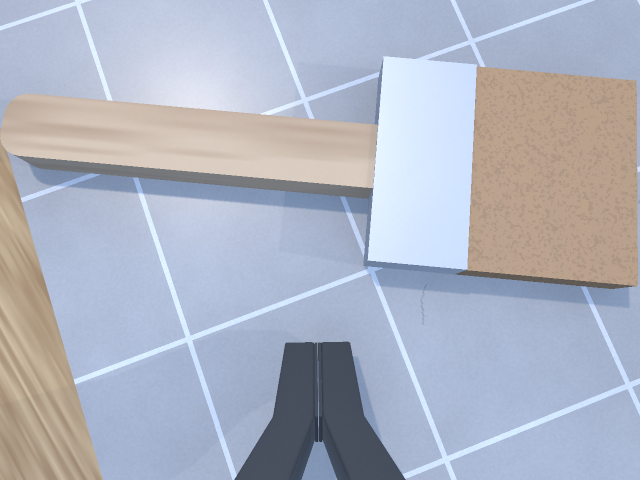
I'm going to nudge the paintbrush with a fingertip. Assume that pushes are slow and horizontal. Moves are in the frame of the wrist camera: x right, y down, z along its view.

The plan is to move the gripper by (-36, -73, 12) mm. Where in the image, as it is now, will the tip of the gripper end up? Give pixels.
(194, 94)

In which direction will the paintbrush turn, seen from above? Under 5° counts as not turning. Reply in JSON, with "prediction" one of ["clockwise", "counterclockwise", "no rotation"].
{"prediction": "clockwise"}
